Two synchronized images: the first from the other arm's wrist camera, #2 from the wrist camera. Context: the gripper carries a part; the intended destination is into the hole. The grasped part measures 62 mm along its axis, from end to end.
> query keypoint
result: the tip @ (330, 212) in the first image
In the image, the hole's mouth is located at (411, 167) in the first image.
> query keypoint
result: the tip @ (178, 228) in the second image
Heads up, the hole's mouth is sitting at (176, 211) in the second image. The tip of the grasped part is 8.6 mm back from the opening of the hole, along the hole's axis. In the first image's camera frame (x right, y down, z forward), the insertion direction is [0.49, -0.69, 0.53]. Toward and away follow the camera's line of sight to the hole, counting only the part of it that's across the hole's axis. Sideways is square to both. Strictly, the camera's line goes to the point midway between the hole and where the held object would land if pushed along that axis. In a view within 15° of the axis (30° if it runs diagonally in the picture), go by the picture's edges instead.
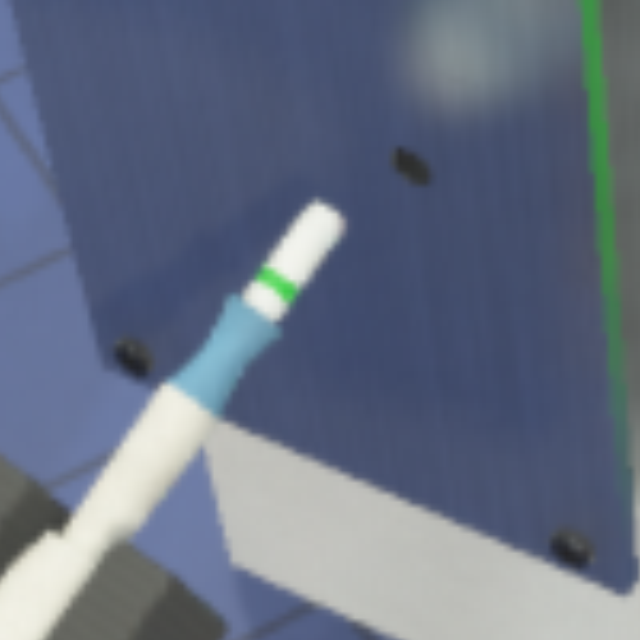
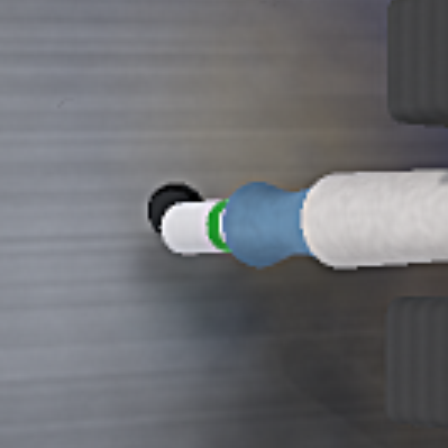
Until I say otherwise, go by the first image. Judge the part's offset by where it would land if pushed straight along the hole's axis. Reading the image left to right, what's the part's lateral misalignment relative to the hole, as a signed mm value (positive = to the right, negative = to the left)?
-3 mm

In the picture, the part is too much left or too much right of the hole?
Too much left

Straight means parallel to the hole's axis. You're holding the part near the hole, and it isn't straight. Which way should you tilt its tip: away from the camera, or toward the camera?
away

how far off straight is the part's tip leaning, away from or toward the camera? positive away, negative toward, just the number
-22°
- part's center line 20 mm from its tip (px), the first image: (193, 400)
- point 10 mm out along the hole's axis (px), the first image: (349, 244)
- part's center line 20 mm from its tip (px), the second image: (338, 220)
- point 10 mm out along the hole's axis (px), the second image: (197, 186)
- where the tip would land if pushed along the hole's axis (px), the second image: (161, 247)
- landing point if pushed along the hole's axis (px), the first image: (383, 146)

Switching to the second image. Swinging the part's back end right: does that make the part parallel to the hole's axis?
no

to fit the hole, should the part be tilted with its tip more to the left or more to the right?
right

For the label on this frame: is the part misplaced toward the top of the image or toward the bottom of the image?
Bottom

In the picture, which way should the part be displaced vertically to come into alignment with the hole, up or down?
Up
